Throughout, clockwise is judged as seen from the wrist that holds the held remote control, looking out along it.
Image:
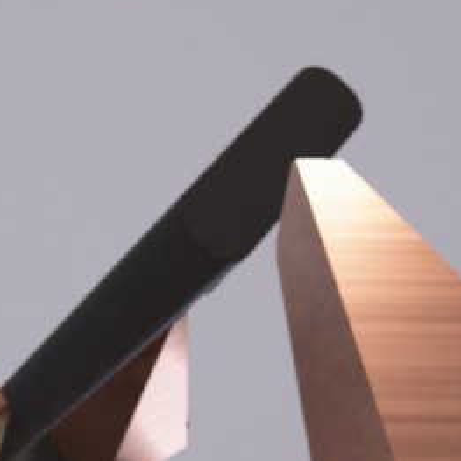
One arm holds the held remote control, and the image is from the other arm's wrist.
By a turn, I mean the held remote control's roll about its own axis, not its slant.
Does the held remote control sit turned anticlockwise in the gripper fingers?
no
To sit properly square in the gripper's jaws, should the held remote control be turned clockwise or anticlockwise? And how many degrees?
17° anticlockwise
